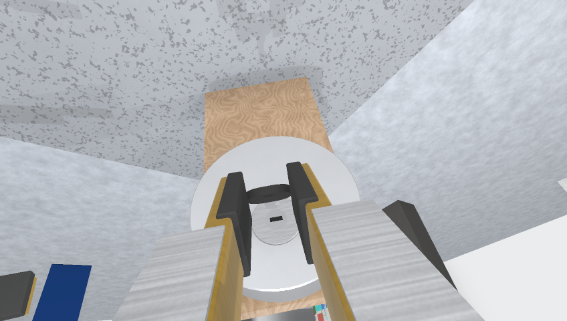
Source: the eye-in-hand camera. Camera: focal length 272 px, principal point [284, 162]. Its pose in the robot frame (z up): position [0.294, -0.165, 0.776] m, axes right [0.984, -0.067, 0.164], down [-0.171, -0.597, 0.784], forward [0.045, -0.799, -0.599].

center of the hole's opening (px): [276, 218]
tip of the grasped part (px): [273, 206]
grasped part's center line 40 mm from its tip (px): [267, 192]
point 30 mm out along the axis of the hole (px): [271, 194]
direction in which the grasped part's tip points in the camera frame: [0.02, 0.30, 0.95]
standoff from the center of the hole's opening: 17.2 mm
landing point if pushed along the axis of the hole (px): [276, 219]
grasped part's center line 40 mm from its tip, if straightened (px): [264, 164]
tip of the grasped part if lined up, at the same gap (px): [273, 205]
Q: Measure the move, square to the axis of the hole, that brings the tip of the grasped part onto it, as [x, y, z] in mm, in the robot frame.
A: [0.0, 0.0, -0.2]
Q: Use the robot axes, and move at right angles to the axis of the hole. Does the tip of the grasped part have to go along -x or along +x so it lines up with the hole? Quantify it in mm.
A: 0.0 mm
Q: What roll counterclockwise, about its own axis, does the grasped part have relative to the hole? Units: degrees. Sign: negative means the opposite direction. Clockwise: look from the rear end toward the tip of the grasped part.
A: 0
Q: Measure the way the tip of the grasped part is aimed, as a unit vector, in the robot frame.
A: [0.01, -0.94, -0.33]
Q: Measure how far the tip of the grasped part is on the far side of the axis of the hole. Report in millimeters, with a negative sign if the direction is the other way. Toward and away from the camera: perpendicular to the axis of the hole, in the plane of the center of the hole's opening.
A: -0.2
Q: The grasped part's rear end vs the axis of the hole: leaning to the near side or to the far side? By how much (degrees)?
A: near side, 19°
